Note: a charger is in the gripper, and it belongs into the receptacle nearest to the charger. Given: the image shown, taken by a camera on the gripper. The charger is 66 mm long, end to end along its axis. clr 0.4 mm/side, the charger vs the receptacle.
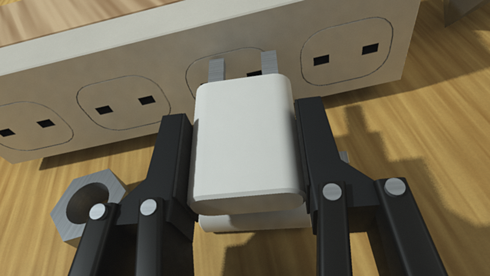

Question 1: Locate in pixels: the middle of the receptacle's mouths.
(231, 80)
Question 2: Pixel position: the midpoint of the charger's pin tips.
(242, 57)
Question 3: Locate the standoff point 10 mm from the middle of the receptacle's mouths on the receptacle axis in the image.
(233, 95)
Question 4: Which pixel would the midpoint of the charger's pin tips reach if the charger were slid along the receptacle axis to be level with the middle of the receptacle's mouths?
(242, 53)
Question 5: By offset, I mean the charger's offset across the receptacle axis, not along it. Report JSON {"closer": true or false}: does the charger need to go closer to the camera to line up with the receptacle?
{"closer": false}
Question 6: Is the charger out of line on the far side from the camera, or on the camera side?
On the camera side, 14.5 mm.
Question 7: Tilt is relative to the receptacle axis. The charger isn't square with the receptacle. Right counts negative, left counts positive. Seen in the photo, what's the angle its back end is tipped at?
5.3°
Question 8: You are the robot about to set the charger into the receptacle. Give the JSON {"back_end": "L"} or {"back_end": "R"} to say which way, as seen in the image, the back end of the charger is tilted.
{"back_end": "L"}
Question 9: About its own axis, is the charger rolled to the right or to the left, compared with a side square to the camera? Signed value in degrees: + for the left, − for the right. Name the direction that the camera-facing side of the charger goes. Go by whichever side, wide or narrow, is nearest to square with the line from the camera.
9.2
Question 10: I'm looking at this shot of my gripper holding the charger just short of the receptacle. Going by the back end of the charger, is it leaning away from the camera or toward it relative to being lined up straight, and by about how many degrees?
Away from the camera, 4.7°
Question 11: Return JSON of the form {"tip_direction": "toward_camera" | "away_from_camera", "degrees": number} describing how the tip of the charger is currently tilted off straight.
{"tip_direction": "toward_camera", "degrees": 4.7}
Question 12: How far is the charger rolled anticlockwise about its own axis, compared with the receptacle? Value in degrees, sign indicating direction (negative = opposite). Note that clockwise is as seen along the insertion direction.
-1.3
